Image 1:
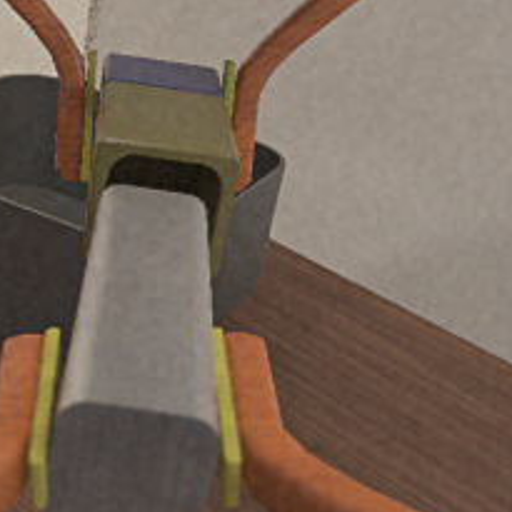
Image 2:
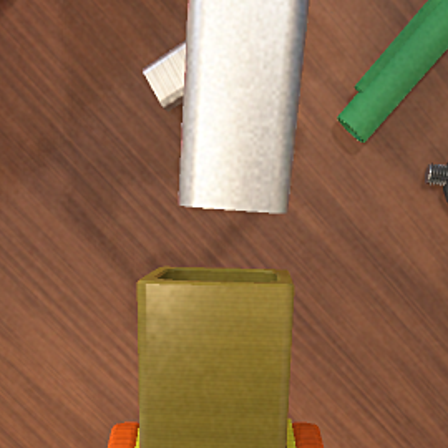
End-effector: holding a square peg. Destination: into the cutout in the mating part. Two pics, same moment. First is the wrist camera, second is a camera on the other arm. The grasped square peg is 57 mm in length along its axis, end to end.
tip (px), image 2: (234, 206)
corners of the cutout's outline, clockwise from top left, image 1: (110, 152), (226, 168), (204, 269), (95, 255)
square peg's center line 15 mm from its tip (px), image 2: (242, 98)
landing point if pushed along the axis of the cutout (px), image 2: (232, 274)
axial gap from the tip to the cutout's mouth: 10.2 mm
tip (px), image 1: (147, 238)
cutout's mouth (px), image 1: (159, 212)
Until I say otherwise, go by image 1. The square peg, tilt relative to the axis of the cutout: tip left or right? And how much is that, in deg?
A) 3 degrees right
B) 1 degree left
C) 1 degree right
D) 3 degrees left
A
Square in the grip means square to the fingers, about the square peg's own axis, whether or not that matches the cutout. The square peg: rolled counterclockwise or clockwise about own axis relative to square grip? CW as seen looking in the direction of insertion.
clockwise
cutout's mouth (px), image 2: (219, 274)
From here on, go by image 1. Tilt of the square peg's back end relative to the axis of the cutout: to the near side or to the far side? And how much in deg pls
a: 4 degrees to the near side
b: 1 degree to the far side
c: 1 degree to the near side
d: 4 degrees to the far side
a
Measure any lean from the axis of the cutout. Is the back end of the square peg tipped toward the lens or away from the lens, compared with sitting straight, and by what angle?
Toward the lens, 4°
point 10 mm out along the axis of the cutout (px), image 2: (220, 207)
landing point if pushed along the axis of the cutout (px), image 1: (146, 209)
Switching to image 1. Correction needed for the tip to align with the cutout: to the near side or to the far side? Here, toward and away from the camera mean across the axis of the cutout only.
far side
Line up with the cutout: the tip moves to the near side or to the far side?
far side
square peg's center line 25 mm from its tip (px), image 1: (141, 318)
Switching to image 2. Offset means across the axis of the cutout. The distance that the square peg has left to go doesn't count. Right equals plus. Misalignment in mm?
2.0 mm
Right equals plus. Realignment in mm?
-2.0 mm
